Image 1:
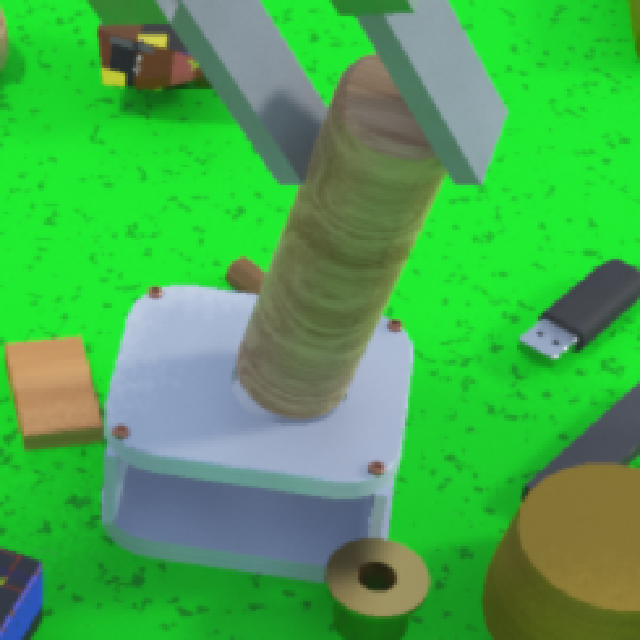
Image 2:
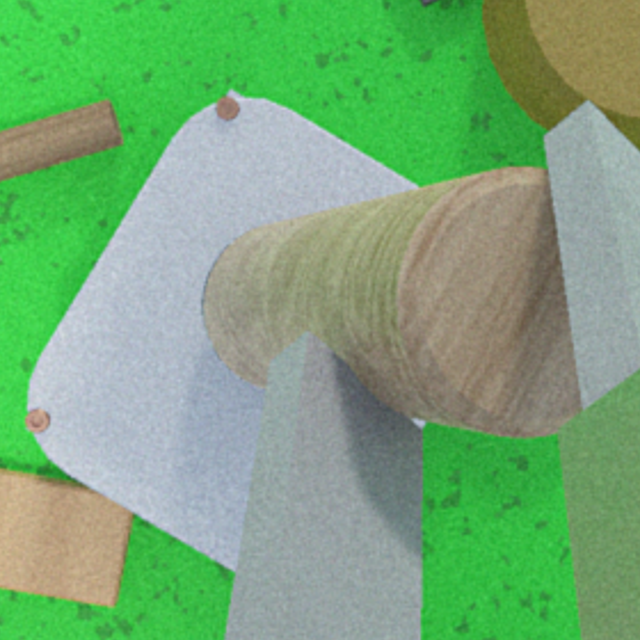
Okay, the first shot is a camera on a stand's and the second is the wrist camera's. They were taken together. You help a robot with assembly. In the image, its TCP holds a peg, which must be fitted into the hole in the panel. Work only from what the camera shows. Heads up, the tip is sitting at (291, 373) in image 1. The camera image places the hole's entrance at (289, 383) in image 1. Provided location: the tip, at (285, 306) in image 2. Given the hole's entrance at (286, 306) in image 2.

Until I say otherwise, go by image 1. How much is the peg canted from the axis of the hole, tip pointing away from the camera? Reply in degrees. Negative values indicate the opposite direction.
13
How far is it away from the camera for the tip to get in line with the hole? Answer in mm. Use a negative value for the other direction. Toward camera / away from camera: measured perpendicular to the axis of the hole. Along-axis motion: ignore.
0.0
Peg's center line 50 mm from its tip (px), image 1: (338, 260)
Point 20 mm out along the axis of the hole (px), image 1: (296, 325)
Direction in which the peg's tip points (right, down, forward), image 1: [-0.17, 0.52, 0.83]
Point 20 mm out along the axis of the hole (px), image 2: (282, 310)
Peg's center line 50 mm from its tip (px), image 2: (369, 304)
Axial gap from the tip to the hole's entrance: 3.5 mm
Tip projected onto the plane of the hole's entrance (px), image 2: (286, 305)
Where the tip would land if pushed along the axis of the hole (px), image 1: (290, 383)
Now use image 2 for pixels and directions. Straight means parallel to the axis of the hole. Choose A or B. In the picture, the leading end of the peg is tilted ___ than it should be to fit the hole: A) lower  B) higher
A
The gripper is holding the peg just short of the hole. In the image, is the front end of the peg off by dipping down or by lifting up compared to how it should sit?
down
